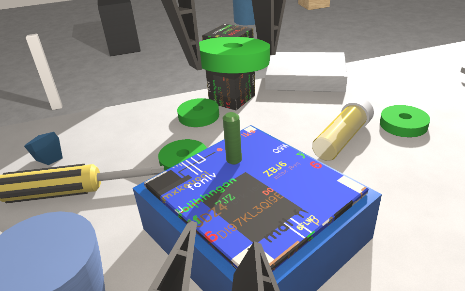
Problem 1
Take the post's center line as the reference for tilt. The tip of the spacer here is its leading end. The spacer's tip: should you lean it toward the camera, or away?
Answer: away
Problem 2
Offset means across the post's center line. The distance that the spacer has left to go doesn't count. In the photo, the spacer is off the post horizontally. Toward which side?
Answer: The right side
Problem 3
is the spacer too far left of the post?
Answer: no
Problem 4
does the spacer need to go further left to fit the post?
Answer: yes
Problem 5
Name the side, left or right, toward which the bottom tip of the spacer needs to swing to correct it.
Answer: right
